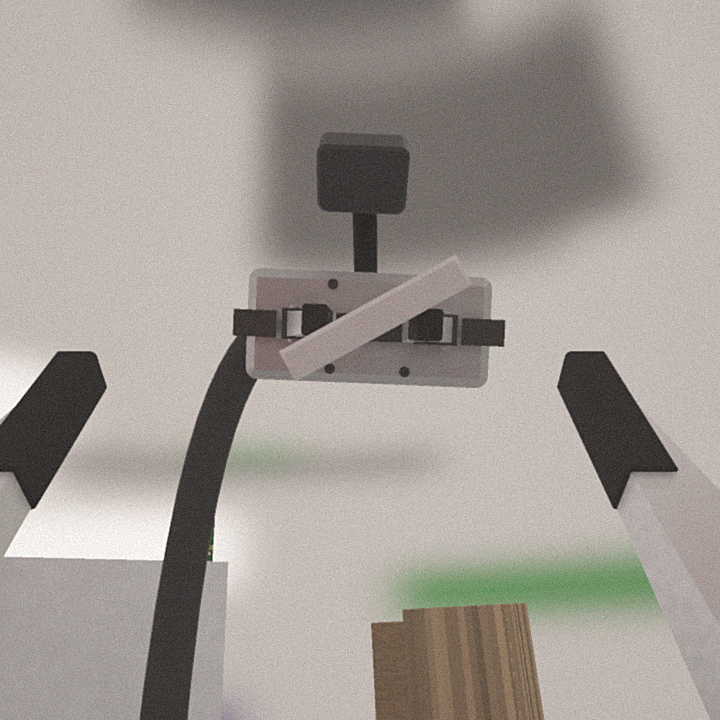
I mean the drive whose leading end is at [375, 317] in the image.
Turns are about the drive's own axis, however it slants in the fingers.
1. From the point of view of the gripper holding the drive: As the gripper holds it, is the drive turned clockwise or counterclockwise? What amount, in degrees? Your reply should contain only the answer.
31° clockwise
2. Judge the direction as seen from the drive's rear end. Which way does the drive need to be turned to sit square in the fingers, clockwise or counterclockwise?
counterclockwise
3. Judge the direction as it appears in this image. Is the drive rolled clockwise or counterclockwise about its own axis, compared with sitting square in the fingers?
counterclockwise
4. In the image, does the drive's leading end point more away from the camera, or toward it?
toward
